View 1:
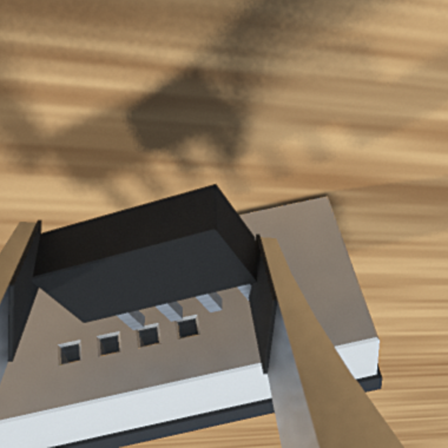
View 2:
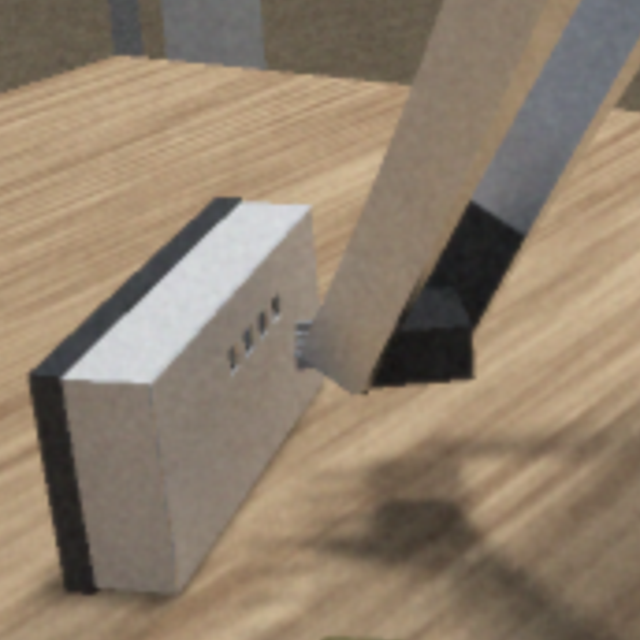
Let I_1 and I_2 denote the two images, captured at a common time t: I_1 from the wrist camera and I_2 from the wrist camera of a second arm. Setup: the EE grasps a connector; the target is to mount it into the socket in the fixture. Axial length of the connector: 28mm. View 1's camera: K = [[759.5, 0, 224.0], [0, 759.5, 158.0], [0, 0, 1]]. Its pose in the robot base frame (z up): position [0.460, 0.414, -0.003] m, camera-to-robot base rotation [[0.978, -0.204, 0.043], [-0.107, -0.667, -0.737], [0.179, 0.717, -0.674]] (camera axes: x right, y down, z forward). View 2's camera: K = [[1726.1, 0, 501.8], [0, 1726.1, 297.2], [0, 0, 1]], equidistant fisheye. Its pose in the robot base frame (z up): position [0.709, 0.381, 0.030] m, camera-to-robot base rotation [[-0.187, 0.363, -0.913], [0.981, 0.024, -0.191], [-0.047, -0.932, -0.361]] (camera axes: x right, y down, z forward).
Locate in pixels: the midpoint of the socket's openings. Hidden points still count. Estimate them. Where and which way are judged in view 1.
(128, 339)

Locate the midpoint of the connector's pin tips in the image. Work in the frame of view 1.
(196, 310)

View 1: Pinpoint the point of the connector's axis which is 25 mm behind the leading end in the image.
(131, 242)

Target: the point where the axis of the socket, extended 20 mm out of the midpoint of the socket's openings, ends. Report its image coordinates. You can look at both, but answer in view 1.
(106, 285)

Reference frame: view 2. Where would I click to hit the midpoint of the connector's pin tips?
(296, 344)

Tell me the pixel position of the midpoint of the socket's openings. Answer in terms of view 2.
(256, 332)

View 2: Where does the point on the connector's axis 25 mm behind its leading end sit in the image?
(444, 332)

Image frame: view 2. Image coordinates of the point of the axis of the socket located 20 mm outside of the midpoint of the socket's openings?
(364, 336)

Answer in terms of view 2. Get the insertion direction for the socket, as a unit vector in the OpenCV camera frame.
[-0.98, -0.02, 0.19]

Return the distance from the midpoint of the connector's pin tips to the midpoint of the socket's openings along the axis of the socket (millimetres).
12 mm

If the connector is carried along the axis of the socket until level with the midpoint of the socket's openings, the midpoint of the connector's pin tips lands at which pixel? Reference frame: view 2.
(226, 342)

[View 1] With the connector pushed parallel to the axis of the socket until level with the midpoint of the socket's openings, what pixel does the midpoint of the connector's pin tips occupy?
(204, 342)

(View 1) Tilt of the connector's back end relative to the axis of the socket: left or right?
Left

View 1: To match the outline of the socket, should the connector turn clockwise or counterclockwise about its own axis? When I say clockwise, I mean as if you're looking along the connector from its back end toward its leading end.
Counterclockwise

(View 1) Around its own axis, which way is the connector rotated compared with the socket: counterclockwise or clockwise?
Clockwise

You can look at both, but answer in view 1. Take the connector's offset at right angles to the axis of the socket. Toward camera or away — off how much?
7 mm toward the camera.

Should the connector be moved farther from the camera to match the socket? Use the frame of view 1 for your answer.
Yes

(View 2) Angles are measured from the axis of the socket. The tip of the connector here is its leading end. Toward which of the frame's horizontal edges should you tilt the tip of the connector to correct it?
Toward the top edge

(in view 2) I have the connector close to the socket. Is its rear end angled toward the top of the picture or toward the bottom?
Top

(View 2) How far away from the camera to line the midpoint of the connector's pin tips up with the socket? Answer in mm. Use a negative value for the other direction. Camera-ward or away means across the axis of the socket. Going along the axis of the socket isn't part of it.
15

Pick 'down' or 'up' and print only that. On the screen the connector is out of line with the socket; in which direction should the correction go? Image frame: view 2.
up

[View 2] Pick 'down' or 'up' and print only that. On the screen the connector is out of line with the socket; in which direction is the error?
down
